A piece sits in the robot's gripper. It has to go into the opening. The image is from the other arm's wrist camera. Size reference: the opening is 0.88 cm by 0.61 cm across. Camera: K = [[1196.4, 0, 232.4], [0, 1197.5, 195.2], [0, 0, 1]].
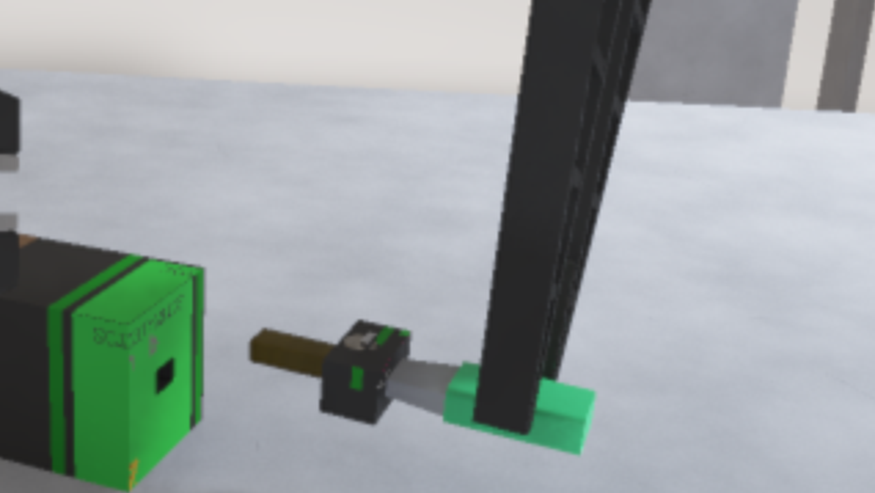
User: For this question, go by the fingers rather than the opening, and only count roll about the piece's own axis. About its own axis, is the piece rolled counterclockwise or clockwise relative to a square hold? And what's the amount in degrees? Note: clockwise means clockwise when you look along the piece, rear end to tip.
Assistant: Can't tell exactly from this view: somewhere between 6.0 degrees clockwise and 28.0 degrees counterclockwise. I'd look again from closer, or from another side.

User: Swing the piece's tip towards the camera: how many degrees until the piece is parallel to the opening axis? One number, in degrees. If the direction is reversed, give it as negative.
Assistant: -0.6

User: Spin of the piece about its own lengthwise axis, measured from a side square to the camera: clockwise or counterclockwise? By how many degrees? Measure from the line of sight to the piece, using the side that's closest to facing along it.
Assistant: Unclear from this view: probably between 1.0 degrees clockwise and 33.0 degrees counterclockwise. I'd look again from closer, or from another side.

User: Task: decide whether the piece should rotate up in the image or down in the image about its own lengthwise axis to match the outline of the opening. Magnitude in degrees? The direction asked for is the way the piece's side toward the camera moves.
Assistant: Unclear from this view: somewhere between 6.0 degrees up and 29.0 degrees down. I'd look again from closer, or from another side.

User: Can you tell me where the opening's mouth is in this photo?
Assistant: (165, 375)

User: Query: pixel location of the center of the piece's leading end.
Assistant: (256, 344)

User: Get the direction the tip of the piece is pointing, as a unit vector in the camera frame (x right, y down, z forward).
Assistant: [-0.91, -0.17, 0.37]

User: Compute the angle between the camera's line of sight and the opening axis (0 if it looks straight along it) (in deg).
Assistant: 66.0 degrees

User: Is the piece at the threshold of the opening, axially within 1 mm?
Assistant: No

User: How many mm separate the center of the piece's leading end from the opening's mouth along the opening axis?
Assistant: 18.5 mm

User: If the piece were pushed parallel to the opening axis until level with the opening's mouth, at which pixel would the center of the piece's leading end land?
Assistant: (177, 328)

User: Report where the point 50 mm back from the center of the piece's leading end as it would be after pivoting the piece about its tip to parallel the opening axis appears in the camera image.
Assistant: (494, 393)

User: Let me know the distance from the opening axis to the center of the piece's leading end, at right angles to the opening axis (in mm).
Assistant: 10.4 mm
